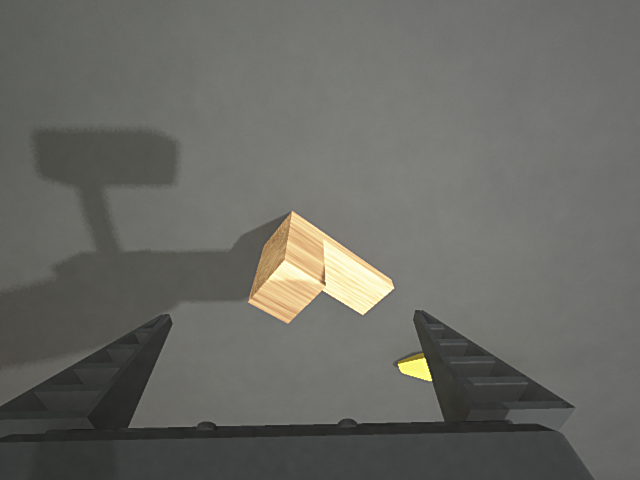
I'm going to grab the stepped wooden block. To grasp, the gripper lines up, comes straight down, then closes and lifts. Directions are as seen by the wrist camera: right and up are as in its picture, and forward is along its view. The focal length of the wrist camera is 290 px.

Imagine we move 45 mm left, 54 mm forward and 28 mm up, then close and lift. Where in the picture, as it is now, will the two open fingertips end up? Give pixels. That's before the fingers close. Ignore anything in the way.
(141, 247) and (309, 245)

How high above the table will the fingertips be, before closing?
41 mm

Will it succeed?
No.

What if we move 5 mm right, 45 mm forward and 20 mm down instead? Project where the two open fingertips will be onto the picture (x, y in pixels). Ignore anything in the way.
(220, 333) and (397, 330)

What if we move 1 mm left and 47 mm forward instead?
(210, 296) and (385, 294)

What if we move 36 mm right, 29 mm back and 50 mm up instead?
(239, 185) and (556, 181)

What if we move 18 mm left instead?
(127, 318) and (370, 315)

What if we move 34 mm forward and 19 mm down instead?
(203, 338) and (393, 335)

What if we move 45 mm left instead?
(61, 318) and (305, 315)
